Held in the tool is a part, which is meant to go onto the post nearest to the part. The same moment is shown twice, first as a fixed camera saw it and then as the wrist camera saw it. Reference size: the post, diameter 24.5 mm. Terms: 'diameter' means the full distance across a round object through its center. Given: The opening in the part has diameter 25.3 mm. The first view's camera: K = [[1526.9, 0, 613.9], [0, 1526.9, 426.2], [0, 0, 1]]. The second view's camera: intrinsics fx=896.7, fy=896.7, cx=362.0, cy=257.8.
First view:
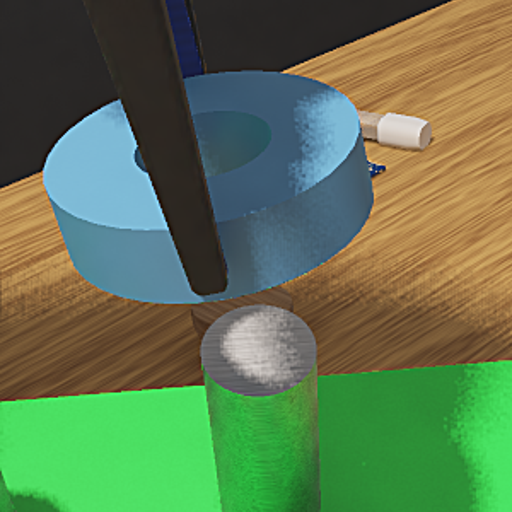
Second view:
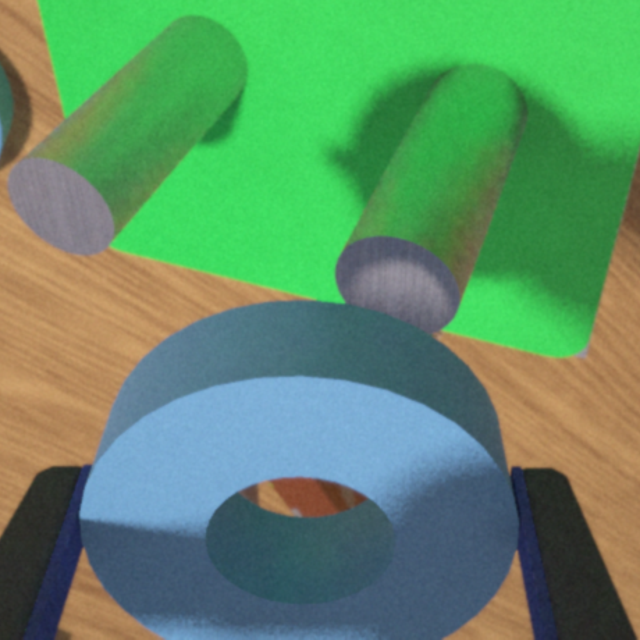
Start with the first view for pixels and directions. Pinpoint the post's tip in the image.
[258, 349]
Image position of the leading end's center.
[223, 216]
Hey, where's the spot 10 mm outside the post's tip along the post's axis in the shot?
[256, 322]
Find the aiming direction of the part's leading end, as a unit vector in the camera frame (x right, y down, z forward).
[0.07, 0.76, 0.64]
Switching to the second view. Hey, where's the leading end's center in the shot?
[306, 458]
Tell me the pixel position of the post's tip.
[396, 288]
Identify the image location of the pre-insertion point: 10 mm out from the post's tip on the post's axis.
[379, 324]
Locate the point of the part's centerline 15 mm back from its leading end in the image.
[300, 540]
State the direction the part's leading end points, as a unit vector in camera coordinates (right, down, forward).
[-0.01, -0.54, 0.84]
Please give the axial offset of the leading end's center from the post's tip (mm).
44.6 mm
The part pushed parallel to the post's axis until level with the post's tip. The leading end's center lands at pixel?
[394, 268]
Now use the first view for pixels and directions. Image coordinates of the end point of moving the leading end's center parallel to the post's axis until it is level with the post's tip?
[236, 353]
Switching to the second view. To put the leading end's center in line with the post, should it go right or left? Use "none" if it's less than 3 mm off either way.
none
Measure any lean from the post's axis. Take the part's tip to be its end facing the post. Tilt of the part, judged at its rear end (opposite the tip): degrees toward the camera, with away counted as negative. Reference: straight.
14°
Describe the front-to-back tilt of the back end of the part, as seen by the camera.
Leaning toward the camera
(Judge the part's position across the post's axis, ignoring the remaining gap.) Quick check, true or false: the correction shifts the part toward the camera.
False
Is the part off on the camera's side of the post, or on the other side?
the camera's side
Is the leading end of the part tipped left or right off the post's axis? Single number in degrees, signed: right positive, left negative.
-16
